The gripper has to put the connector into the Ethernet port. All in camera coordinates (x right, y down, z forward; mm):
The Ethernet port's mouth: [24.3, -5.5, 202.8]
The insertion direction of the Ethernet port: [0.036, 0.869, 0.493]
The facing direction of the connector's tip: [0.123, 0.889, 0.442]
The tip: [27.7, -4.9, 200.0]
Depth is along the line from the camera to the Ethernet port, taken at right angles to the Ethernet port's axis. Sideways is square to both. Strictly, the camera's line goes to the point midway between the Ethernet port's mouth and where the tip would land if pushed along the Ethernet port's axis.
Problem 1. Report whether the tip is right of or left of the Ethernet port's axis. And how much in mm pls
4 mm right
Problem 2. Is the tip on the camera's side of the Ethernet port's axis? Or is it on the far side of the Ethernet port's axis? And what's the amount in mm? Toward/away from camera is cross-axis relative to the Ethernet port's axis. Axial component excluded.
2 mm to the camera's side
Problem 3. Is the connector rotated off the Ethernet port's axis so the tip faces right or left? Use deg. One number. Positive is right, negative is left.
5.4
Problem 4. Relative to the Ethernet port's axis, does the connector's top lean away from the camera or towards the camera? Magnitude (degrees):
2.4° away
